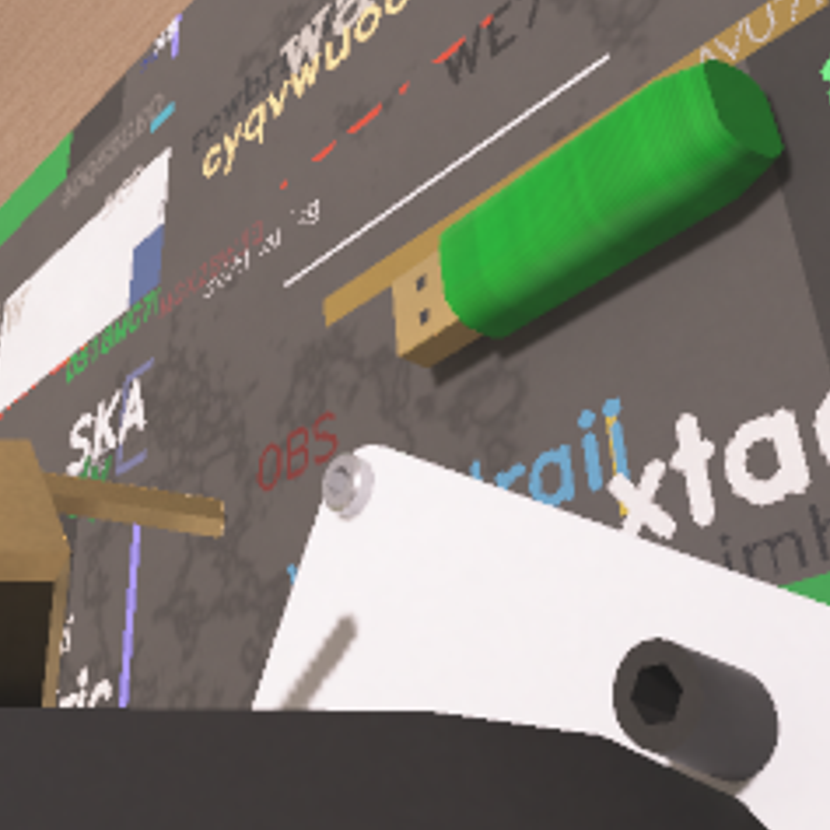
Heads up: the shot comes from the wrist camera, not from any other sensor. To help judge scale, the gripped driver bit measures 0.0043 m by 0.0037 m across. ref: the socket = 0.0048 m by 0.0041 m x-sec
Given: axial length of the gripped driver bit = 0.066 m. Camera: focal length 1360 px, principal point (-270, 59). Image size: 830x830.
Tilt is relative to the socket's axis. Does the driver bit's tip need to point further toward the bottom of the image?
Yes

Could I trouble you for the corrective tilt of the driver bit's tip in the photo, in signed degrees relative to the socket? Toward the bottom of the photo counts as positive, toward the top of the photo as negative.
+12°

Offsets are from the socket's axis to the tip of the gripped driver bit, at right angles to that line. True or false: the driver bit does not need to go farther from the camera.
True

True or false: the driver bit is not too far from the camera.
False

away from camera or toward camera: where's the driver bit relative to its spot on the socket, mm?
away from camera, 43 mm

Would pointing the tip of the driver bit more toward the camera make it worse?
Yes

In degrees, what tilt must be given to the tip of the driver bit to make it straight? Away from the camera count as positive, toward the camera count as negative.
+4°

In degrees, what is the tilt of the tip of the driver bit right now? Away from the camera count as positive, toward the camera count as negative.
-4°

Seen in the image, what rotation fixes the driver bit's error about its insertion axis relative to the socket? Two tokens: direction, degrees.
anticlockwise 23
